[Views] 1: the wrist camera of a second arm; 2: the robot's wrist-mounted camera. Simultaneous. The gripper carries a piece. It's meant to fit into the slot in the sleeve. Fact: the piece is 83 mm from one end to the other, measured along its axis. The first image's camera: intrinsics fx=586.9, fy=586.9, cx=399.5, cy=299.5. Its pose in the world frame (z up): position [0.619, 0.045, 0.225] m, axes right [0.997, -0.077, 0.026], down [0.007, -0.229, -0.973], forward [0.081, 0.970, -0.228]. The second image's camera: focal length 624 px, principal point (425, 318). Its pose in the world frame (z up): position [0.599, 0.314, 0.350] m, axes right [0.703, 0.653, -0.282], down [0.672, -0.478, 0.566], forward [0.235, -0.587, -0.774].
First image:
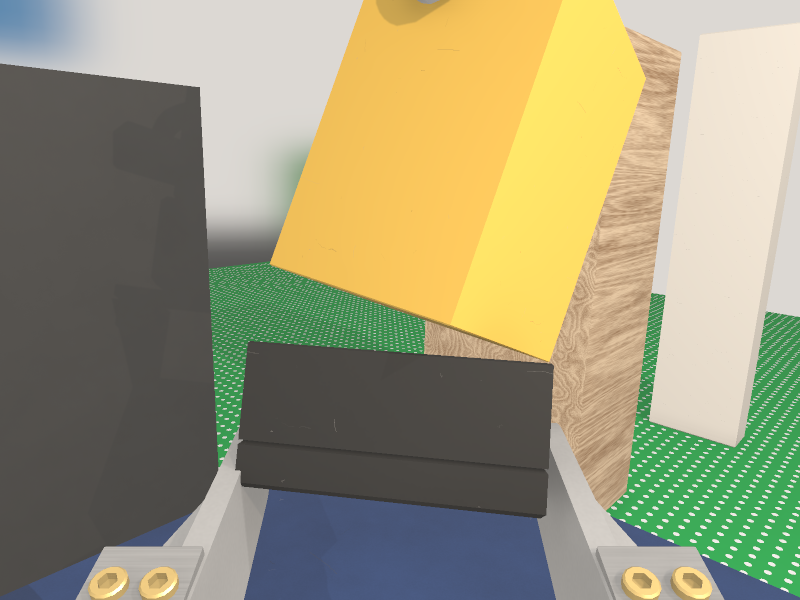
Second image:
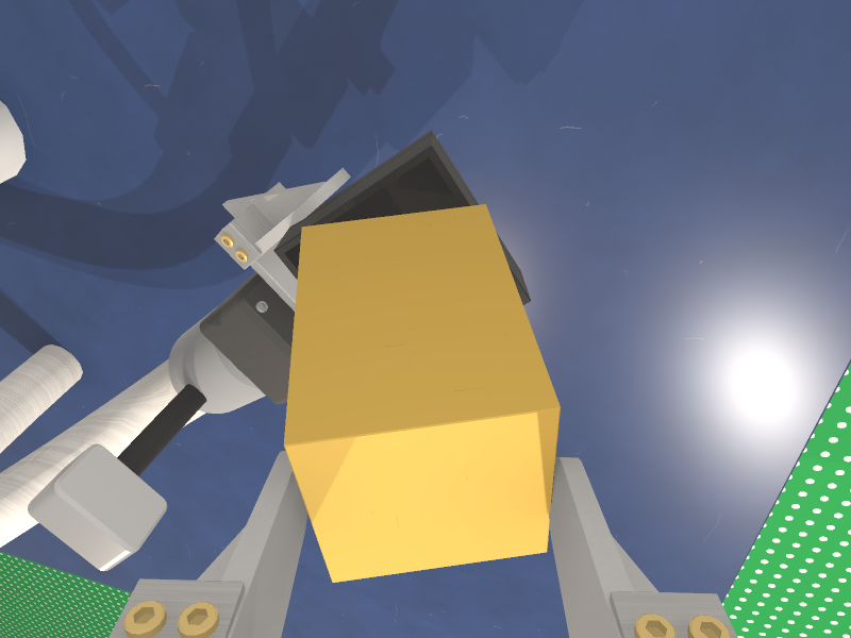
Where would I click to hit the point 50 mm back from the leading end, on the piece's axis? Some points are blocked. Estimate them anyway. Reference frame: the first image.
(476, 137)
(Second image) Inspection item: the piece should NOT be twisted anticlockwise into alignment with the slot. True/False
False
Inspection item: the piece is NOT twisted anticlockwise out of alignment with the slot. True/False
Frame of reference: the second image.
True
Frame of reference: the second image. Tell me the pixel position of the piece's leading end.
(403, 288)
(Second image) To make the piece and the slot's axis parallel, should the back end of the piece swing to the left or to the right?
Left
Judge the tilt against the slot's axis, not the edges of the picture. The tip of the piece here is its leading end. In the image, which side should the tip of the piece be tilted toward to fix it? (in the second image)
Right
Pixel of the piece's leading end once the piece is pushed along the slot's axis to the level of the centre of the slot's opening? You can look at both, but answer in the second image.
(404, 277)
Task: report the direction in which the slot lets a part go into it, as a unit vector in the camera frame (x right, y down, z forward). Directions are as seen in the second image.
[0.01, -0.44, 0.90]
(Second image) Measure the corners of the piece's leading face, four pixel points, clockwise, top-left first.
(301, 226), (485, 203), (488, 339), (333, 360)
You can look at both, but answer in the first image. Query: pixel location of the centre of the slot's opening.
(411, 353)
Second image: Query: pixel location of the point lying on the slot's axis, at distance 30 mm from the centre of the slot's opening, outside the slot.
(400, 314)
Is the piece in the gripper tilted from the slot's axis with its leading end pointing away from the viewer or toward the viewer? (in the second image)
Toward
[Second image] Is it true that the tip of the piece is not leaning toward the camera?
No
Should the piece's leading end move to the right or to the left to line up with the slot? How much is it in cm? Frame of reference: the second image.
0.0 cm
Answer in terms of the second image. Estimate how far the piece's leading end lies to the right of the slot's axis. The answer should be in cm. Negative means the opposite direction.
0.0
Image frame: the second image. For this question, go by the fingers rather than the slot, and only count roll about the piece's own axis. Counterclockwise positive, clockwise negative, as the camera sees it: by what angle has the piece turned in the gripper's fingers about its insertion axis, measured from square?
5°
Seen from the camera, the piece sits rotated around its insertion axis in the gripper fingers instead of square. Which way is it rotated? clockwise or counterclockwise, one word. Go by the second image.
counterclockwise
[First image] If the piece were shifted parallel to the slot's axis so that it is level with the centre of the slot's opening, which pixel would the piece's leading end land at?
(411, 353)
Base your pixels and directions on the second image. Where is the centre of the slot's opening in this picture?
(404, 276)
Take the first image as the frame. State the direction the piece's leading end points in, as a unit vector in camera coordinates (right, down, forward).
[-0.33, 0.94, -0.03]
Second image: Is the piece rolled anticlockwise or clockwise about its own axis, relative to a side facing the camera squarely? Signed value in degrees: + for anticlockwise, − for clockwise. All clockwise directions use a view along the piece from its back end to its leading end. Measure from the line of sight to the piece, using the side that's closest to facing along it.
0
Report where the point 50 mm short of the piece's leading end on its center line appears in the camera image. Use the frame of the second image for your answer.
(418, 399)
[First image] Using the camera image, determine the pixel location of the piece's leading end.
(414, 315)
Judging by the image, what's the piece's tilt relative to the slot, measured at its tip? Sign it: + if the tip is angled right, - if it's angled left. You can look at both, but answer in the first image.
-15°
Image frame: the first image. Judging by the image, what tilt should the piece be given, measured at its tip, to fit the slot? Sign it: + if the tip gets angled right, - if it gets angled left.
15°
